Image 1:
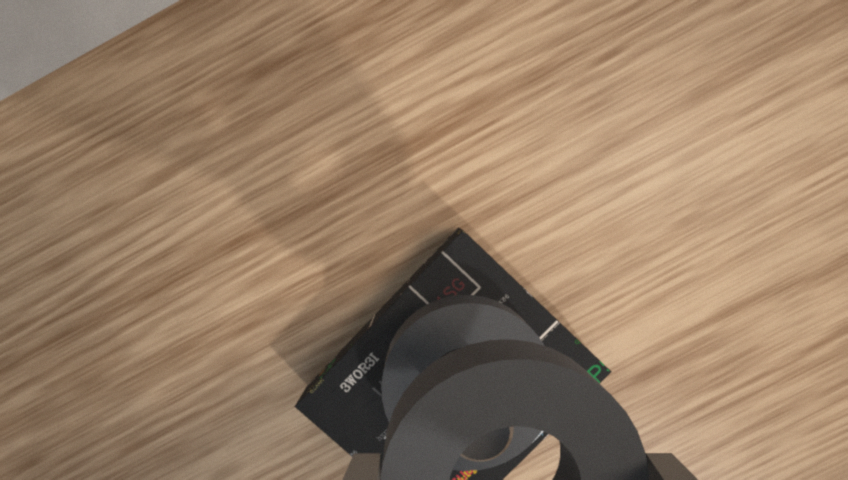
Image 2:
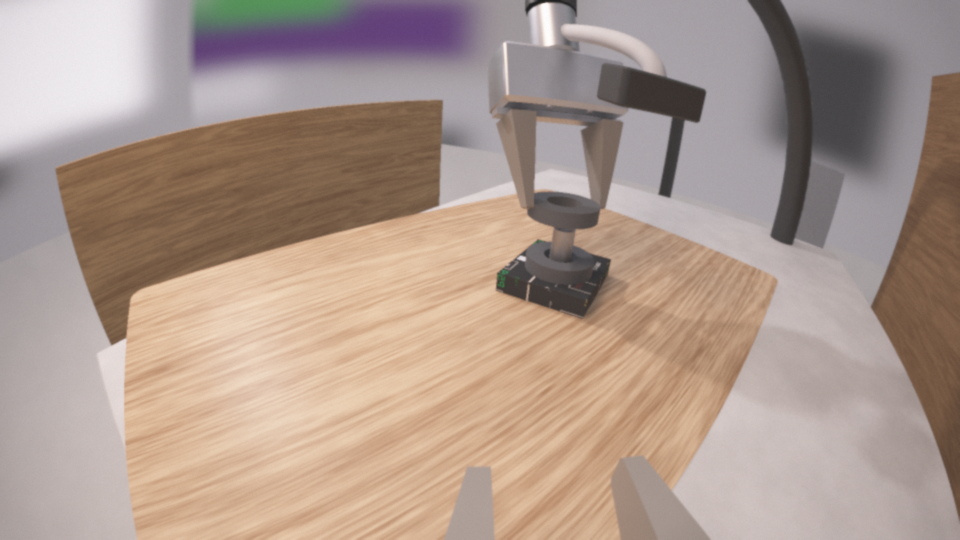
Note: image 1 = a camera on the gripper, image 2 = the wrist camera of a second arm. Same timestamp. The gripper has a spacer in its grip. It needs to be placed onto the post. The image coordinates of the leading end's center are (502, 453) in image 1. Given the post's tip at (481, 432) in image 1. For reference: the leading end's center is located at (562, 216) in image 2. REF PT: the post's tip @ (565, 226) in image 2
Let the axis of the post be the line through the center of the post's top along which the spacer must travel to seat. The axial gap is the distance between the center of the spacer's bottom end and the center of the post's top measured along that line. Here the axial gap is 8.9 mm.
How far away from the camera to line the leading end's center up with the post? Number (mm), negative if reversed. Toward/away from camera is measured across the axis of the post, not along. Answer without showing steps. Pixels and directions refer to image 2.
1.8

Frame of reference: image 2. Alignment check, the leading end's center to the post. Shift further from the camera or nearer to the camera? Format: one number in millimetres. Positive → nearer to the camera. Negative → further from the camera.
-1.8
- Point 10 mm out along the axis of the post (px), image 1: (487, 457)
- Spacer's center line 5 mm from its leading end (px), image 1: (507, 467)
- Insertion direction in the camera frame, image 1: [-0.02, -0.09, 1.00]
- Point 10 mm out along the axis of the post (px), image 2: (566, 215)
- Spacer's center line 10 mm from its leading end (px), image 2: (564, 204)
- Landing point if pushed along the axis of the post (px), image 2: (560, 227)
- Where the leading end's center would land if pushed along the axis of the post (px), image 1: (494, 432)
